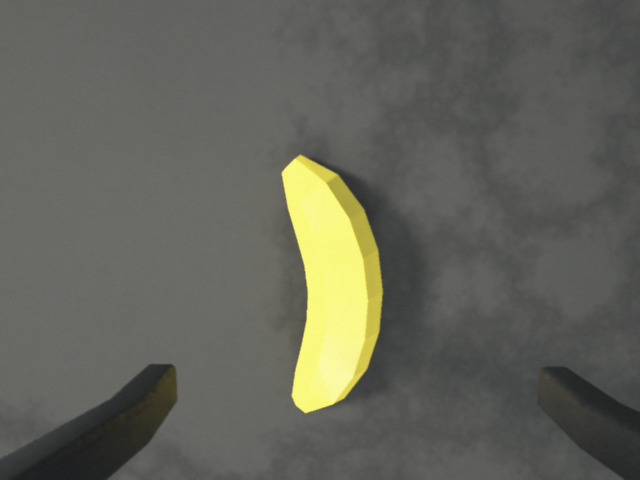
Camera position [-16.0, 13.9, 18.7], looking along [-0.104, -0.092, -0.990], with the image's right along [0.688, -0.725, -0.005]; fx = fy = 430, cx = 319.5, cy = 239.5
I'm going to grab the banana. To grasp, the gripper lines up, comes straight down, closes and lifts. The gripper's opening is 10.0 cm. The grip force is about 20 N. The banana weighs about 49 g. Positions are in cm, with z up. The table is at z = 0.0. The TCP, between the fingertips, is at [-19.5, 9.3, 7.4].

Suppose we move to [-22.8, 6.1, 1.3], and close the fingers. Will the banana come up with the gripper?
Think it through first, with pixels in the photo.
Open fingertips: [230, 417] and [460, 419]
Their height above the table: 1.3 cm
Way in: clear.
The fingers overlap it by 0.2 cm from their tips.
They only catch its edge, so the first finger pushes it aside.
Answer: No
